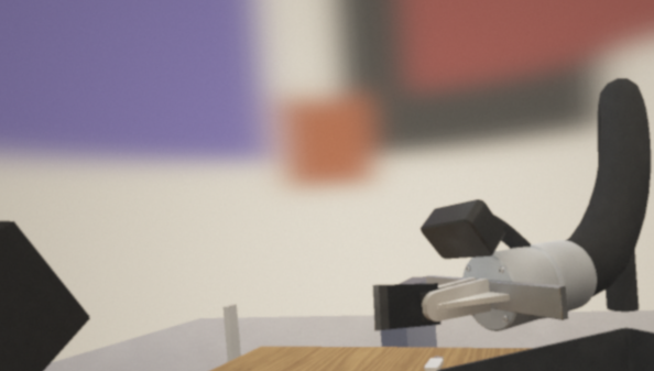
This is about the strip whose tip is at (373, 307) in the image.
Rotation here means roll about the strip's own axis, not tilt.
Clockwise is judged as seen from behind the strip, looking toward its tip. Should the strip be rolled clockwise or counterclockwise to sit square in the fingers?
counterclockwise
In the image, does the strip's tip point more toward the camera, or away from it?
toward
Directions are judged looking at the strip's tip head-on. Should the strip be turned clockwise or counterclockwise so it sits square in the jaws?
clockwise
